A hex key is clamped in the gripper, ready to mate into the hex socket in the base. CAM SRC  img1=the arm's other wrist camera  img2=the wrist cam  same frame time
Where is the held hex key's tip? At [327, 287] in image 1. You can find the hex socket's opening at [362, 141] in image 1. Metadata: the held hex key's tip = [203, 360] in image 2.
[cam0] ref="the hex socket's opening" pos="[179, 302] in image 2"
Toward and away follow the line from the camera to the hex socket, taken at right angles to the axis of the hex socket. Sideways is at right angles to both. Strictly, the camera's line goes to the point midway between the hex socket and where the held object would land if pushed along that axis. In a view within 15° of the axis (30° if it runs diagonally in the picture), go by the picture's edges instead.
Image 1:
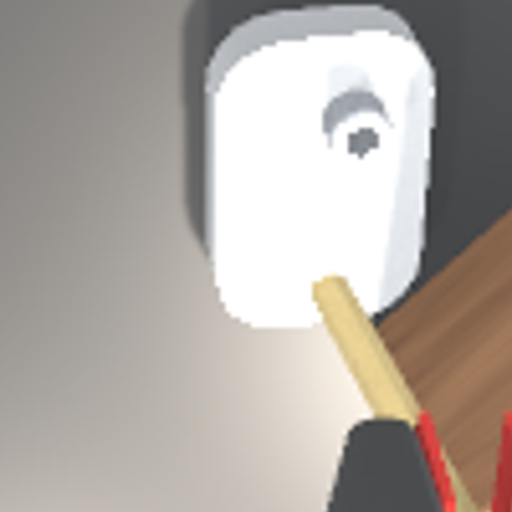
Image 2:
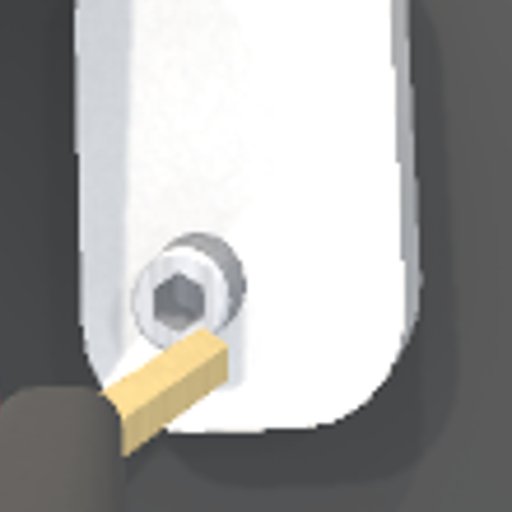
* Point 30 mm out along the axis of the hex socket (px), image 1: [426, 292]
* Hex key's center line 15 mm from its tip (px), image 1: [376, 374]
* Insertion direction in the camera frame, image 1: [-0.12, -0.68, 0.73]
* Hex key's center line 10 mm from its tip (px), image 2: [136, 407]
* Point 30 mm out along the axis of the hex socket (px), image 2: [35, 439]
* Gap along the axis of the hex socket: 23.9 mm
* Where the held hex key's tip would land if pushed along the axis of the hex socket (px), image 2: [292, 262]
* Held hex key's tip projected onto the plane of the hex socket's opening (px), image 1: [285, 168]
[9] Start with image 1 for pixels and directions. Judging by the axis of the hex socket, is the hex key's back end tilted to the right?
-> Yes
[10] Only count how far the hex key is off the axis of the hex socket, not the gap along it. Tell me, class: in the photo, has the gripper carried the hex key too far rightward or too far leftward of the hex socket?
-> It has carried it too far leftward.
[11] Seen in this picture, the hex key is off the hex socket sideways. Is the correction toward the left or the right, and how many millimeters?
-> Toward the right, 9.3 mm
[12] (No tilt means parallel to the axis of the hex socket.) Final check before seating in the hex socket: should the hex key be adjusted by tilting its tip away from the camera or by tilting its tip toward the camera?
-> It should be adjusted by tilting its tip 4.1° away from the camera.
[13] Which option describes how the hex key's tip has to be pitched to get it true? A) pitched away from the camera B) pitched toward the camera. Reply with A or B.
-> A
